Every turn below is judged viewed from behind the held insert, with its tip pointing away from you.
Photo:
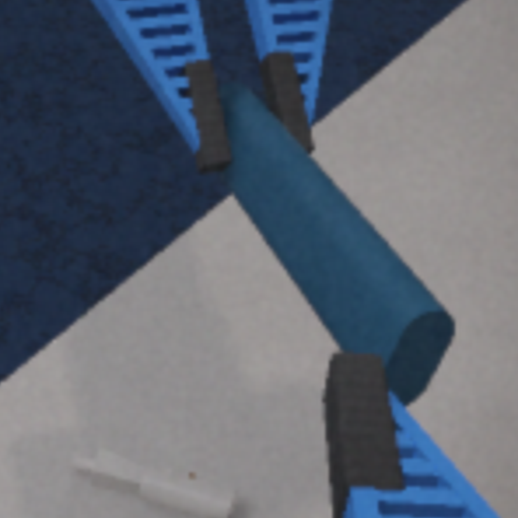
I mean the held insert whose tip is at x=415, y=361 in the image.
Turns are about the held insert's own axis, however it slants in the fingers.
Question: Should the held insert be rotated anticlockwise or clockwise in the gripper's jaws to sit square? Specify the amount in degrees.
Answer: clockwise, 21 degrees
